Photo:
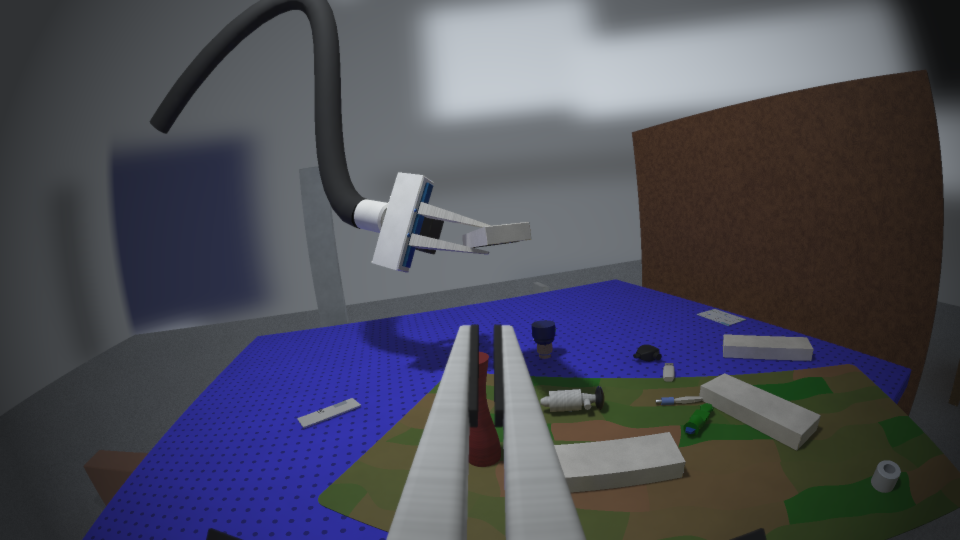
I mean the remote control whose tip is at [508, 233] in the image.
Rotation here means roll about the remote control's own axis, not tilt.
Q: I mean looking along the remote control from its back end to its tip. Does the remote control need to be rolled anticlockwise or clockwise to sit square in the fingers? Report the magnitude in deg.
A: anticlockwise, 22.8°
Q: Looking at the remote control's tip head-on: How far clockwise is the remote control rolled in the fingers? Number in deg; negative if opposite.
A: -22.8
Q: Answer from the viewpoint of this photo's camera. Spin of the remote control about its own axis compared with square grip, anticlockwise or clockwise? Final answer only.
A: anticlockwise
